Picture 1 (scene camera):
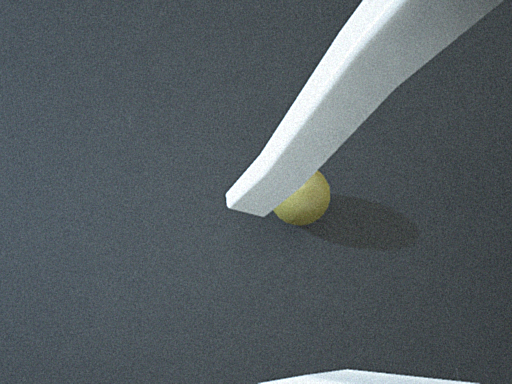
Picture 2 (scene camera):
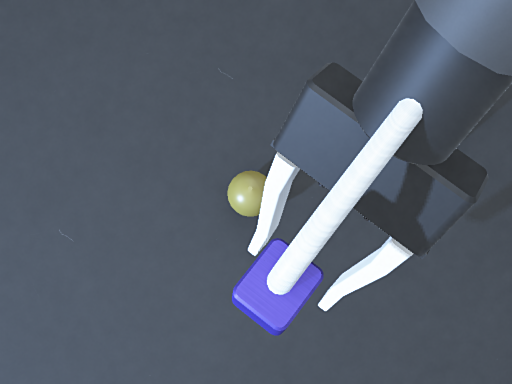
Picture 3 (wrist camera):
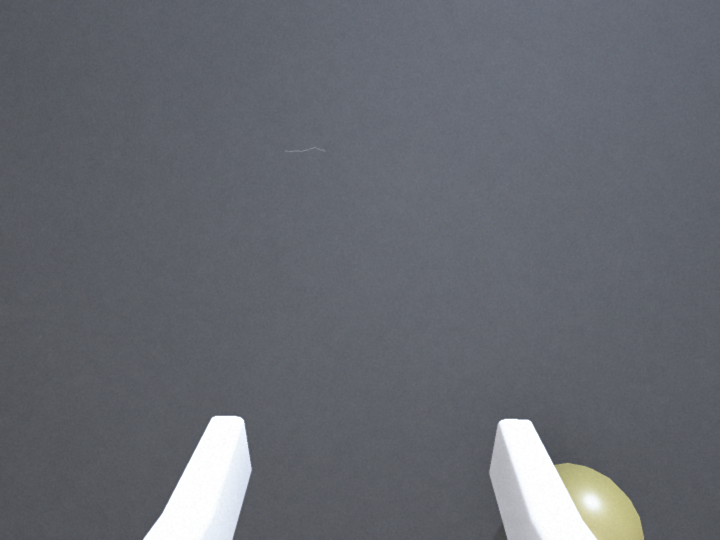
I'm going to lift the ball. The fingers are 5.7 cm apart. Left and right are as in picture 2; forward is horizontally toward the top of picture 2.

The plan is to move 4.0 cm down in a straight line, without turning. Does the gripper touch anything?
No.
